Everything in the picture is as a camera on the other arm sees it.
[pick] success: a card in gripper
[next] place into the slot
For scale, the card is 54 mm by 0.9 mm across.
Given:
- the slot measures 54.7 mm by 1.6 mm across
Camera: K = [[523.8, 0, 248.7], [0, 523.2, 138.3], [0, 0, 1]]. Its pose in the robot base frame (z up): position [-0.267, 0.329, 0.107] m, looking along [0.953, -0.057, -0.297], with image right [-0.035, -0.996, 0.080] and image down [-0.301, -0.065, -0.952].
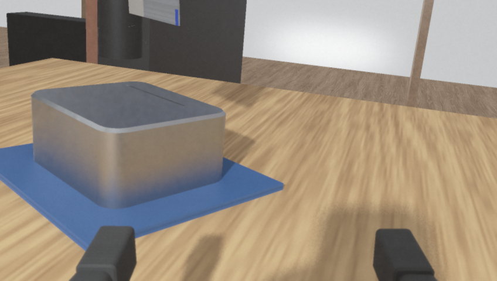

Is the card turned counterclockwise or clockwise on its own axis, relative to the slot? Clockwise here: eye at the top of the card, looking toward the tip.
clockwise

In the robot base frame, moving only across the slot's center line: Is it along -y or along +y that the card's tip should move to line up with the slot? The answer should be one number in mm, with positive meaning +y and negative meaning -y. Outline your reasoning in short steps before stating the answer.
Move right ≈ 1.4 mm, along [0.13, -0.99, 0.00]
Move to the far side ≈ 1.1 mm, along [0.99, 0.13, 0.00]
y: 1.4 × -0.99 + 1.1 × 0.13 = -1.2 mm
=> -1.2

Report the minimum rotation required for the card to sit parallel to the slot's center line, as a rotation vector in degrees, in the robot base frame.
[4, 3, 0]

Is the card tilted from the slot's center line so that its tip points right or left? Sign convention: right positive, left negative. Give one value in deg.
4

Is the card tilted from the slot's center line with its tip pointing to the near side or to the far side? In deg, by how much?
far side, 3°

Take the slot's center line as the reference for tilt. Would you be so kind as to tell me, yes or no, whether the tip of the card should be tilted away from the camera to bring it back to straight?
No

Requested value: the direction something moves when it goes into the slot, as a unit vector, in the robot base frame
[0.00, 0.00, -1.00]

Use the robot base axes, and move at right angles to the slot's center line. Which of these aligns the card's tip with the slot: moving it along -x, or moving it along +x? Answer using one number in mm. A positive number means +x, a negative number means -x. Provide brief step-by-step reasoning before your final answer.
Move right ≈ 1.4 mm, along [0.13, -0.99, 0.00]
Move to the far side ≈ 1.1 mm, along [0.99, 0.13, 0.00]
x: 1.4 × 0.13 + 1.1 × 0.99 = 1.3 mm
=> 1.3

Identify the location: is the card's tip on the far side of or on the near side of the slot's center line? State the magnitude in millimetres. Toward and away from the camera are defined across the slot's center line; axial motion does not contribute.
Unclear from this view: probably between 10.0 mm to the near side and 1.0 mm to the far side. A closer look or another angle would help.

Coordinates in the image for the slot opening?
[153, 94]

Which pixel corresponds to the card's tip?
[152, 19]

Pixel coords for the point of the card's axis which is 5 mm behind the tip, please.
[152, 9]

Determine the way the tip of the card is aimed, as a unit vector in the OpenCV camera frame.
[-0.02, 0.93, 0.35]

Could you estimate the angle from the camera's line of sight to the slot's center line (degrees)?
77°

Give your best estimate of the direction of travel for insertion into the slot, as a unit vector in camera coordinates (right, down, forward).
[-0.08, 0.95, 0.30]

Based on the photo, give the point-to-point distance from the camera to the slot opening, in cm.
29.3 cm

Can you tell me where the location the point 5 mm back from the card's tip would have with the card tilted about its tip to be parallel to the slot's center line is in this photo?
[153, 9]

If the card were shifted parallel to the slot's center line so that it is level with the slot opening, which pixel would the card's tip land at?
[150, 95]
